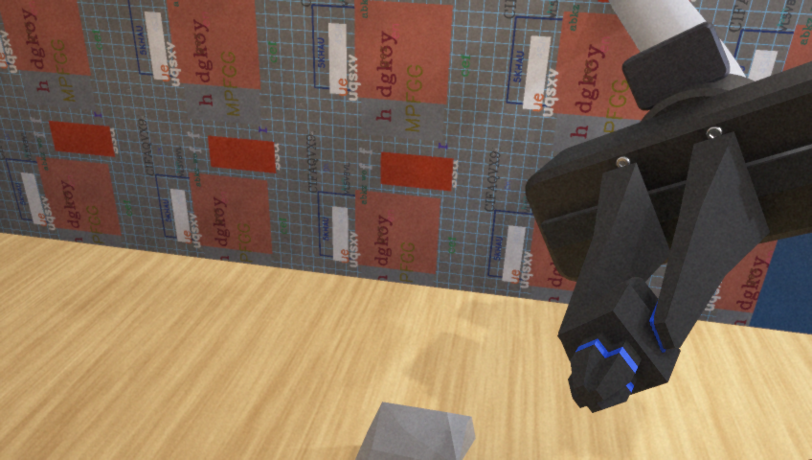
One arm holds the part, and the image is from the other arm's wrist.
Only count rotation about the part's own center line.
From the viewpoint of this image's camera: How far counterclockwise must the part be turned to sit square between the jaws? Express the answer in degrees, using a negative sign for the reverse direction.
-16
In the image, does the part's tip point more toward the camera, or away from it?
Toward
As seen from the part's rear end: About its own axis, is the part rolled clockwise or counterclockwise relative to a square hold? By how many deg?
Clockwise, 16°
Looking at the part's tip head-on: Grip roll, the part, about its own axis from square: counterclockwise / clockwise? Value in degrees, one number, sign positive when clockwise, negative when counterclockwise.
-16
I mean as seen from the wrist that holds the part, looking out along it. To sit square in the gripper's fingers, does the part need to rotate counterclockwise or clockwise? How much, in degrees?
Counterclockwise, 16°
